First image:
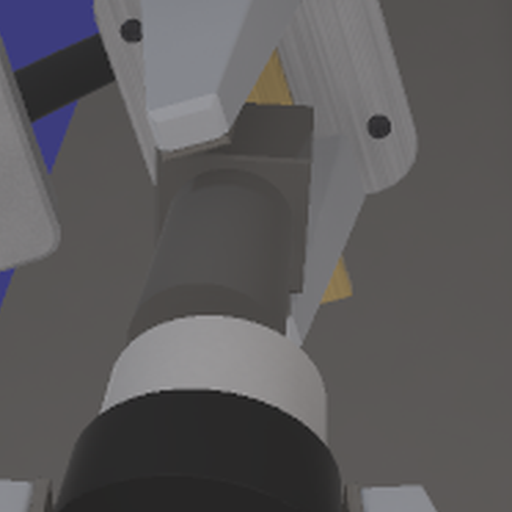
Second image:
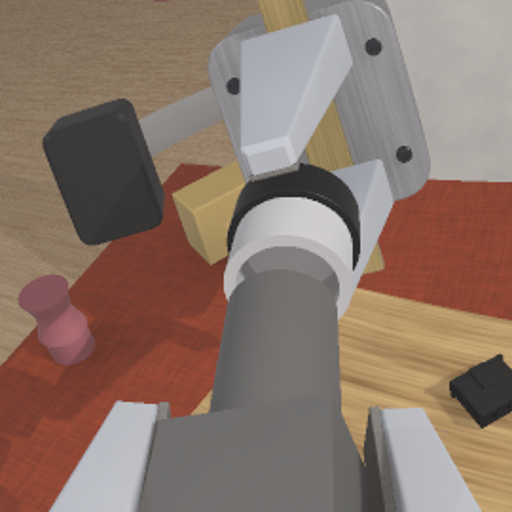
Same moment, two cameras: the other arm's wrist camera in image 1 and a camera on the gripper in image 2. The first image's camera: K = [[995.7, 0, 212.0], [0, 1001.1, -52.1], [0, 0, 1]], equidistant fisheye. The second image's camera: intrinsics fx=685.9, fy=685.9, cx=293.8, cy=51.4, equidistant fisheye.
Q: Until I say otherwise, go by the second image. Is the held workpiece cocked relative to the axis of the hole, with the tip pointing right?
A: no

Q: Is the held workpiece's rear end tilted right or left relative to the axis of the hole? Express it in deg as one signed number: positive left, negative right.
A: -3

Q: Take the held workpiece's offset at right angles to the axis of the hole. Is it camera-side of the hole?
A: Yes.
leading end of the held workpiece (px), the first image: (205, 349)
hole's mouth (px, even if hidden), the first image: (216, 401)
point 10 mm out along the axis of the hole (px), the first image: (225, 344)
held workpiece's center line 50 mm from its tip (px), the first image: (242, 166)
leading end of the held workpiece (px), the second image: (282, 313)
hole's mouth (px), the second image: (287, 288)
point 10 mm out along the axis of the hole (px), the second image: (282, 325)
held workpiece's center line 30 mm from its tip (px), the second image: (272, 457)
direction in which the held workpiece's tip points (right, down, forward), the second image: [0.03, -0.30, 0.95]
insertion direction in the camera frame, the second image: [0.07, -0.30, 0.95]
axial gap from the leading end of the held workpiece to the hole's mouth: 10 mm
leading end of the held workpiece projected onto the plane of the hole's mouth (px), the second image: (287, 278)
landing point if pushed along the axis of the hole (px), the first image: (195, 404)

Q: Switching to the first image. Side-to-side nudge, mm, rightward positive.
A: 2 mm
